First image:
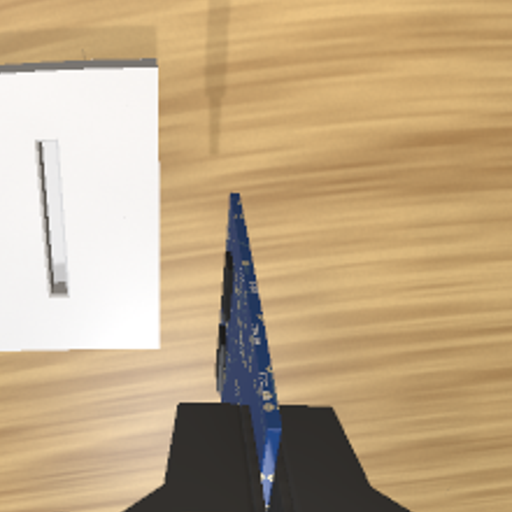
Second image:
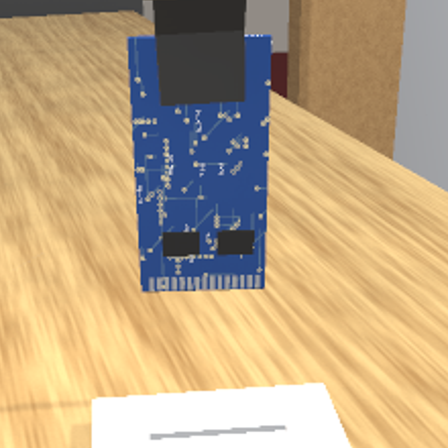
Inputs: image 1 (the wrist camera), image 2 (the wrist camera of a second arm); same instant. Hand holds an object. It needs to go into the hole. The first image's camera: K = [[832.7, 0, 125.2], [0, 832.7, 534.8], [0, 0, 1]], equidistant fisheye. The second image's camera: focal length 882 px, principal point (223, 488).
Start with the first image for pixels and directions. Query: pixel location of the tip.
(227, 277)
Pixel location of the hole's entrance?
(53, 222)
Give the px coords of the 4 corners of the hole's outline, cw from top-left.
(37, 142), (55, 141), (67, 295), (51, 295)
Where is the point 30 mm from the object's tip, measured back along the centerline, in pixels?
(240, 378)
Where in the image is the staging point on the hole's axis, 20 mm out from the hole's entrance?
(42, 268)
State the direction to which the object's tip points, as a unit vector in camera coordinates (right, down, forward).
[0.03, -0.74, 0.67]
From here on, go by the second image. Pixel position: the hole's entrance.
(218, 430)
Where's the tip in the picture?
(203, 289)
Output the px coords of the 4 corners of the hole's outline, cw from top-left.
(149, 432), (285, 422), (287, 429), (149, 439)
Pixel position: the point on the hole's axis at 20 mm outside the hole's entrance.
(216, 358)
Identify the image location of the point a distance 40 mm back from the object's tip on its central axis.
(200, 132)
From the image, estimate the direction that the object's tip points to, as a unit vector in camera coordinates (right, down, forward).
[0.00, 0.82, 0.58]
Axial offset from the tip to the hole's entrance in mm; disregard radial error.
24.3 mm
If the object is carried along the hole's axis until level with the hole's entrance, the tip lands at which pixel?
(206, 371)
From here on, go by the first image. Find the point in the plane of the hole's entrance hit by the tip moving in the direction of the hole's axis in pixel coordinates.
(218, 219)
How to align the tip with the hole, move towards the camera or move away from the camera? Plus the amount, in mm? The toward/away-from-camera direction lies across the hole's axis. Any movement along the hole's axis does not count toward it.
Away, 1.9 mm
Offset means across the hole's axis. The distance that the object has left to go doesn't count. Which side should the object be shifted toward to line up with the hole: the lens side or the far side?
the far side
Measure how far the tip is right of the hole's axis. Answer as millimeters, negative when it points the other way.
+32.8
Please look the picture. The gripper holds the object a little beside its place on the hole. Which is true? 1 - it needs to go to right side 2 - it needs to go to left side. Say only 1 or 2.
2
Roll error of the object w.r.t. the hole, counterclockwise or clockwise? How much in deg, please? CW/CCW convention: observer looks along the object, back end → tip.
Clockwise, 2 deg
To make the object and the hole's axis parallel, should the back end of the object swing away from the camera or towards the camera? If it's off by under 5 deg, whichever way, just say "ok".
ok
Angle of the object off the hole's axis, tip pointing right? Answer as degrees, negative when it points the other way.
+1
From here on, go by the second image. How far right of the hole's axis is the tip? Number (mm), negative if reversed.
-2.7
